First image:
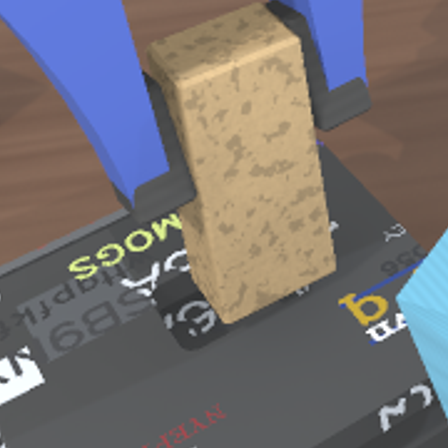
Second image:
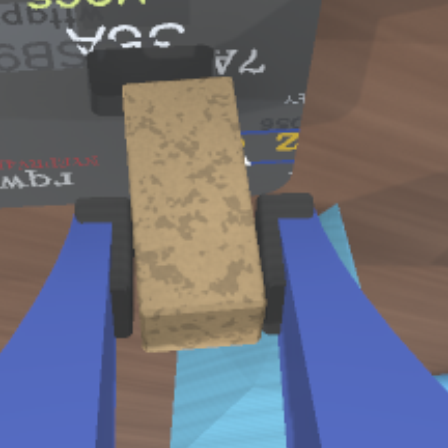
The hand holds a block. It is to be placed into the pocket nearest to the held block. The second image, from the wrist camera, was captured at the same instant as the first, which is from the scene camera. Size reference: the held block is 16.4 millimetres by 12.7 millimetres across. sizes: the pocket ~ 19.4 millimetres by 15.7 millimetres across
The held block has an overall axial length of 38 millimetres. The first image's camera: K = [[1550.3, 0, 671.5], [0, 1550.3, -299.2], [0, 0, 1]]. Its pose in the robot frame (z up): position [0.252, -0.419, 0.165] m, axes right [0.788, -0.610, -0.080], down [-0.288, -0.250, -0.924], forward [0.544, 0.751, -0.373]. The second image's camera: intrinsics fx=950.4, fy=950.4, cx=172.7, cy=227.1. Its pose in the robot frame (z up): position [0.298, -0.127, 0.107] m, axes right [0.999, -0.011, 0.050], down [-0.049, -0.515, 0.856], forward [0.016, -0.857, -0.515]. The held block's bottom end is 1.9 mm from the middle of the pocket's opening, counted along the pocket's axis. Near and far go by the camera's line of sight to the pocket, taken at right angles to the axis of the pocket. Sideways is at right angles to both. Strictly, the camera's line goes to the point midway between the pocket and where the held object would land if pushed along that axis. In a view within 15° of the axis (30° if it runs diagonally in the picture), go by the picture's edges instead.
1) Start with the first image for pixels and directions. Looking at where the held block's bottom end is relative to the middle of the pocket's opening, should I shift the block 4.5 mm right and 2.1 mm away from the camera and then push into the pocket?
No. That move goes the wrong way. Shift the block 4.5 mm left and 2.1 mm away from the camera. Then guide it straight in.
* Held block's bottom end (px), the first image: (264, 275)
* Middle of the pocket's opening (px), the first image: (232, 288)
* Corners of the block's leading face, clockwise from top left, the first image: (196, 279), (297, 230), (332, 272), (229, 324)
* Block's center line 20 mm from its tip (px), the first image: (243, 156)
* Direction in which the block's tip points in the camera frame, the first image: [0.05, 0.93, 0.35]
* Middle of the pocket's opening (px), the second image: (151, 82)
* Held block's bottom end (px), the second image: (177, 104)
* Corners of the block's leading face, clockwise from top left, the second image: (126, 83), (227, 76), (224, 123), (130, 130)
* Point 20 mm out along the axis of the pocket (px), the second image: (156, 192)
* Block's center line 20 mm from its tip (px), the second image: (189, 214)
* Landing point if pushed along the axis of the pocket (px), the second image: (176, 94)
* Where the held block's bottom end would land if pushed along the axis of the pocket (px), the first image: (267, 286)

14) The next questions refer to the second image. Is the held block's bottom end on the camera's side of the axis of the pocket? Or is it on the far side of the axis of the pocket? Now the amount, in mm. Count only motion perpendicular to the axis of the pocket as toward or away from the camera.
3.2 mm to the far side

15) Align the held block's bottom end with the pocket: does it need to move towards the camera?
Yes
